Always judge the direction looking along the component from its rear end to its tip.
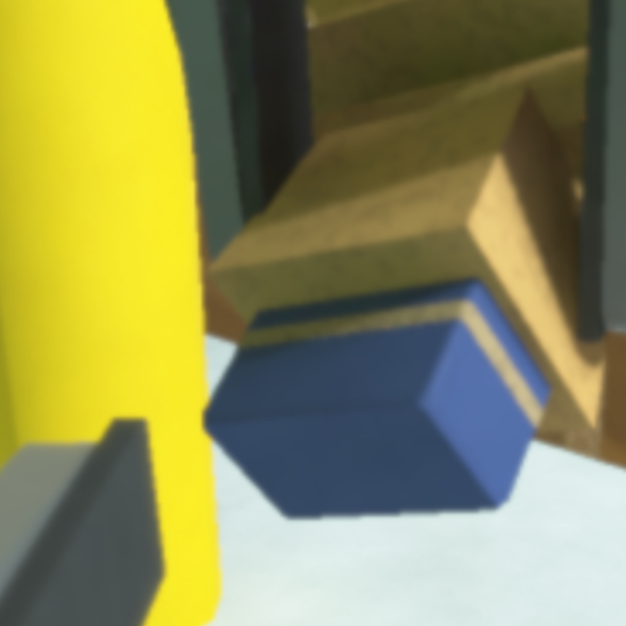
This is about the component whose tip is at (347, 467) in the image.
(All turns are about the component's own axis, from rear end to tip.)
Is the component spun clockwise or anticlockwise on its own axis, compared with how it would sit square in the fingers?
clockwise
